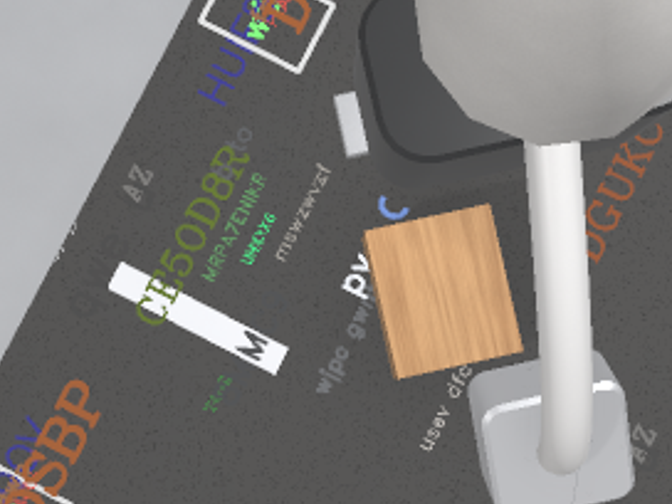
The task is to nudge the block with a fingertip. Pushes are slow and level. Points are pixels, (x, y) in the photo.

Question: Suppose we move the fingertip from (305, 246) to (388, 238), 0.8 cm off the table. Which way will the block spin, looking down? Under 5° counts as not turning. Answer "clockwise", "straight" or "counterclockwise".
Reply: clockwise
